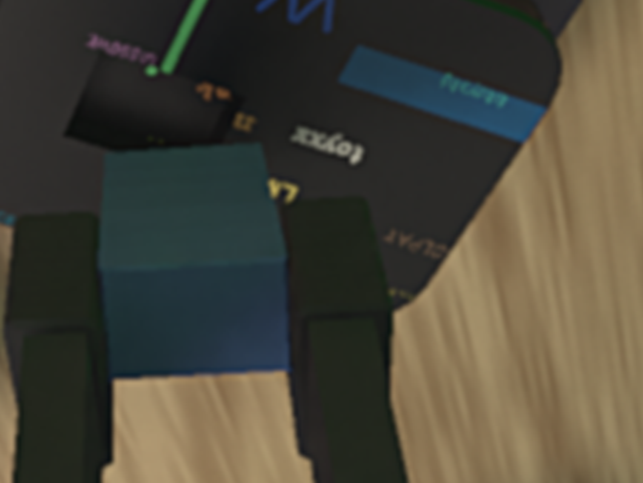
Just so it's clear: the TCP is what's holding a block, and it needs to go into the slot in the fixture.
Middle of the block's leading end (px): (185, 196)
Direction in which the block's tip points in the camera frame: [0.05, -0.30, 0.95]
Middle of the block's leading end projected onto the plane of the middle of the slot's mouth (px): (181, 149)
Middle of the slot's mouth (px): (153, 117)
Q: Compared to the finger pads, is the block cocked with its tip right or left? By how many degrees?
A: 0.5° left
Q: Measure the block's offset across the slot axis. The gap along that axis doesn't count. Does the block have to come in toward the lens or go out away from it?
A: in
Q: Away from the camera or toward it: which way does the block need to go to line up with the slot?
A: toward
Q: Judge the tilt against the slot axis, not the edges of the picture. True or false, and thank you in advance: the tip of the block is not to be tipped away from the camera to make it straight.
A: True
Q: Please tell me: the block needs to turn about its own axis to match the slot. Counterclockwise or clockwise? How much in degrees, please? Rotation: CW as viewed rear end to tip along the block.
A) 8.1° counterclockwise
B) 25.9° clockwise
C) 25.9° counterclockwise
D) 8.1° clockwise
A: B
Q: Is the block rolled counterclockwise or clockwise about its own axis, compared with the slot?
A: Counterclockwise
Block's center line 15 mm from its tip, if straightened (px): (193, 282)
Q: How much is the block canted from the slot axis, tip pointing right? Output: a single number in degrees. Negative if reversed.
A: 0.4
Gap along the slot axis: 9 mm
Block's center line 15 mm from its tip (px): (190, 254)
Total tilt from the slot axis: 14.0°
